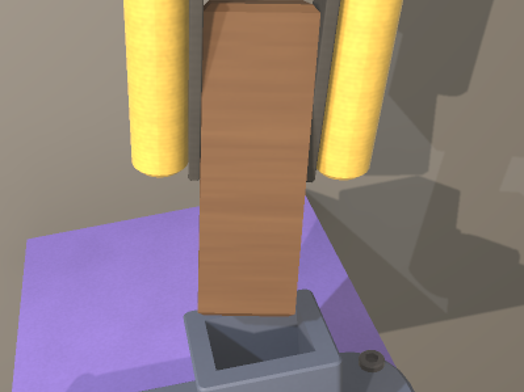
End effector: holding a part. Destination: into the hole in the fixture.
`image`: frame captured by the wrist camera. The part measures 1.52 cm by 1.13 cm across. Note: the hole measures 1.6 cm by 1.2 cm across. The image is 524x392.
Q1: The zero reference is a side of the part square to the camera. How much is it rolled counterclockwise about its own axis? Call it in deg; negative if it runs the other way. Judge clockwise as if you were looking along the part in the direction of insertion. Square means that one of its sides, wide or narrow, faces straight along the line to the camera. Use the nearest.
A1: 5
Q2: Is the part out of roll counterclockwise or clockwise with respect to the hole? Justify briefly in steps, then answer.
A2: Across its tip, its midline runs from (203, 301) to (284, 303)
Matched to the hole, that would run from (204, 304) to (283, 300)
So it's rolled about 8° clockwise
Answer: clockwise
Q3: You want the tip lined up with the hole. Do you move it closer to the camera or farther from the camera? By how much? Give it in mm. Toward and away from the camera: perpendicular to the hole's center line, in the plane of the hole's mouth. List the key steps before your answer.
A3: Tip at (244, 302), hole at (257, 335)
Gap along the axis ≈ 4.4 mm
Pushed straight in, it lands at (246, 322)
Its miss has a component of 14.3 px farther from the camera
Scale that way ≈ 4.14 px/mm
Offset = 14.3 / 4.14 = 3.5 mm
Answer: 3.5 mm closer
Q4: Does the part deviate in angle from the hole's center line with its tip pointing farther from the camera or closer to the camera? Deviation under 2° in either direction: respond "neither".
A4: closer
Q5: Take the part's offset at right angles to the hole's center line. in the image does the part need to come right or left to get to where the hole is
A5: right
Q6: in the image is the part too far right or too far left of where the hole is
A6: too far left
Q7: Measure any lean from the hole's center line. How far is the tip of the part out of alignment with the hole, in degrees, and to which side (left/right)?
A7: 8 degrees, left
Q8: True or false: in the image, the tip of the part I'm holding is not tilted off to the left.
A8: False
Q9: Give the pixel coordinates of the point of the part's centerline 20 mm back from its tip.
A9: (249, 186)
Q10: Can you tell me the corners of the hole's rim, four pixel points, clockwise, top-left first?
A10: (204, 320), (296, 302), (315, 351), (216, 370)
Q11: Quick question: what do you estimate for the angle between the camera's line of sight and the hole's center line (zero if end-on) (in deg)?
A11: 46
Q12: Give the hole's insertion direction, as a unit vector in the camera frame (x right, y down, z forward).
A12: [0.14, 0.79, 0.60]
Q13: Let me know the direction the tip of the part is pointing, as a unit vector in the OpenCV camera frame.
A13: [-0.01, 0.91, 0.41]
